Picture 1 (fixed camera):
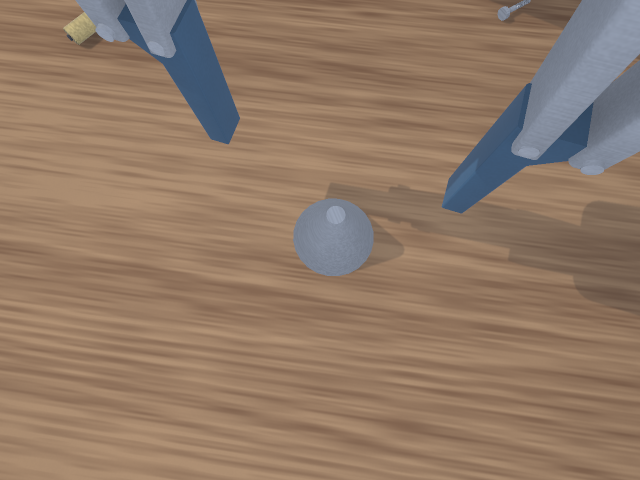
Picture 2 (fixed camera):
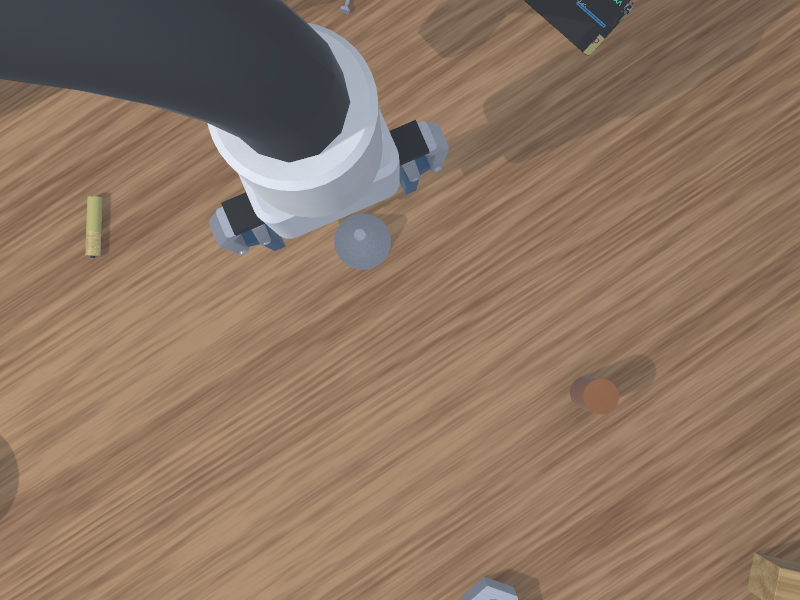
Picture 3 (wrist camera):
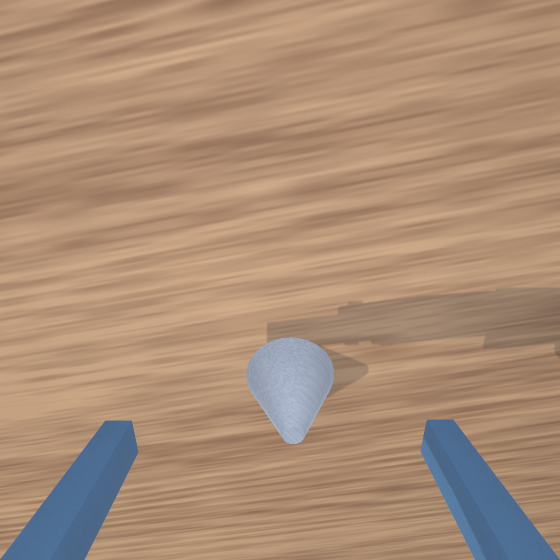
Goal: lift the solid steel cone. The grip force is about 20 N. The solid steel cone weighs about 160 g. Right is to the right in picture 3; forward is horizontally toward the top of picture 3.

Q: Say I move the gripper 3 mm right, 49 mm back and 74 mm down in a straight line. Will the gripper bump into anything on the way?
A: Yes.
